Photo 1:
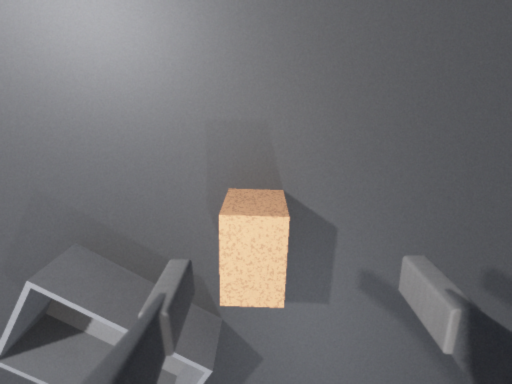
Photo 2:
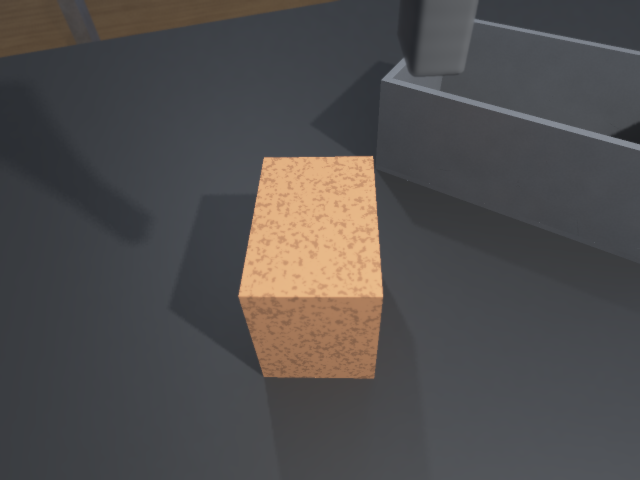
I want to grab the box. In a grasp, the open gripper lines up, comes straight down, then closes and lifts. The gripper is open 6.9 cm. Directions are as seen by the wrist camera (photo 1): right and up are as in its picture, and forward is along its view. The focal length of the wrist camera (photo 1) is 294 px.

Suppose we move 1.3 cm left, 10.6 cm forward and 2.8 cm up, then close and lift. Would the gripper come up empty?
Yes

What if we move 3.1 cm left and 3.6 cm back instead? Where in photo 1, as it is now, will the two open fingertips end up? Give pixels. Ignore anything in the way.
(17, 324) and (338, 320)

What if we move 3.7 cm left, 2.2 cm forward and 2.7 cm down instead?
(115, 326) and (281, 324)

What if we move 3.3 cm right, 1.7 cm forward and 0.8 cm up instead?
(285, 244) and (462, 241)

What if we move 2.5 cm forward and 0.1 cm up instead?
(206, 257) and (370, 254)
